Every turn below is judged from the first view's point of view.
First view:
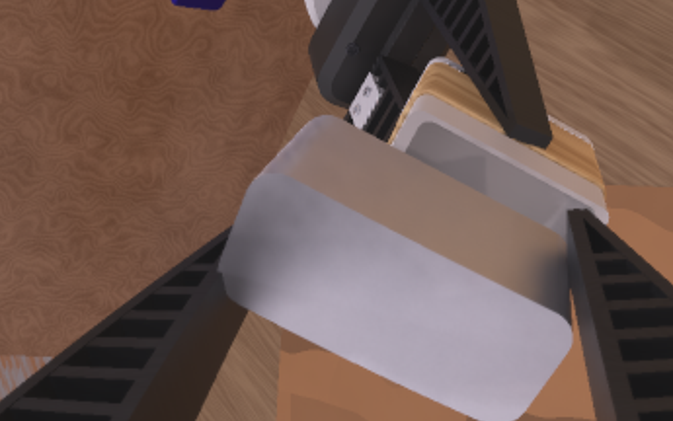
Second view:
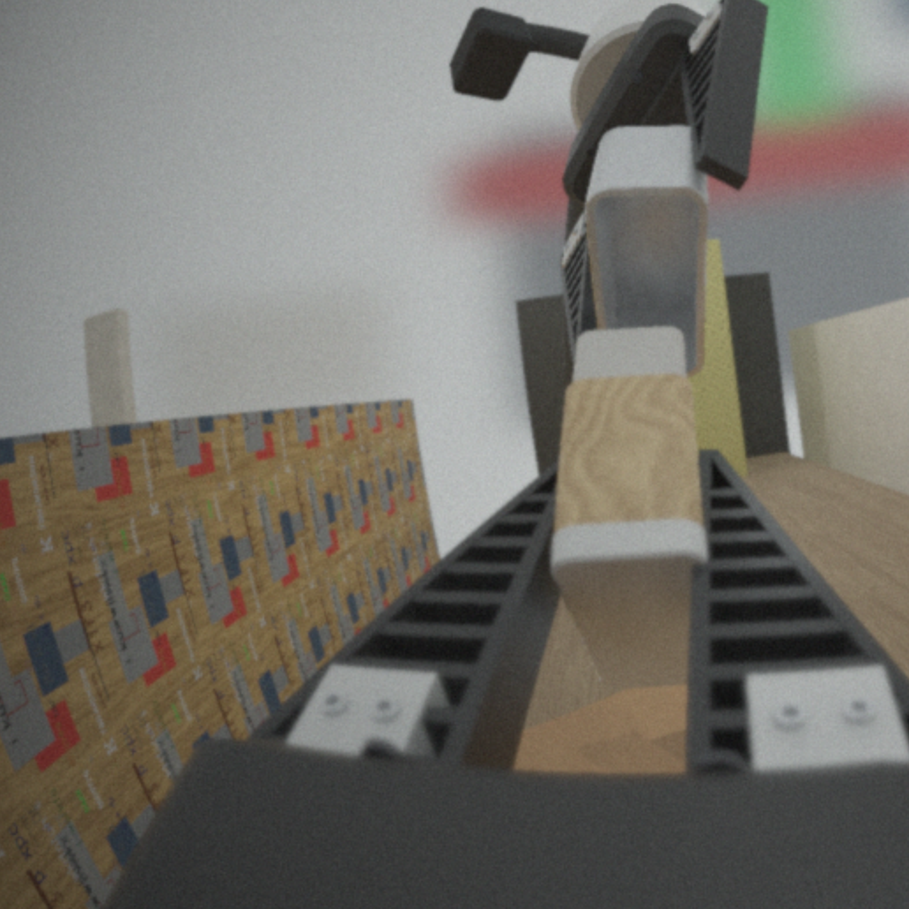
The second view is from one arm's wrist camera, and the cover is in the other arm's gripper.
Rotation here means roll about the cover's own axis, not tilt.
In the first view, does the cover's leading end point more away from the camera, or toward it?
Away

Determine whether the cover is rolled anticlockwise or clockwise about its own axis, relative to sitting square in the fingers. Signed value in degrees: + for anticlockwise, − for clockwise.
-30.4
